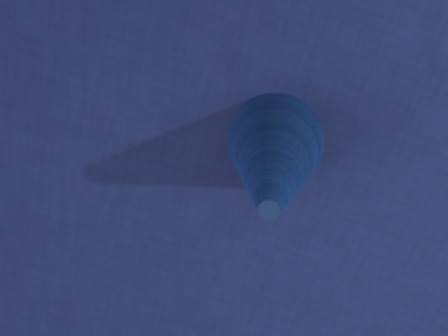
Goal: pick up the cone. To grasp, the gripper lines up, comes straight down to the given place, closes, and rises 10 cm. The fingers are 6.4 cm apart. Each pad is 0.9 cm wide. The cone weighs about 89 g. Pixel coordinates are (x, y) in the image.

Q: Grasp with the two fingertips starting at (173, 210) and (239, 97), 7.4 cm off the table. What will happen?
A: The fingers miss it, and close on air.
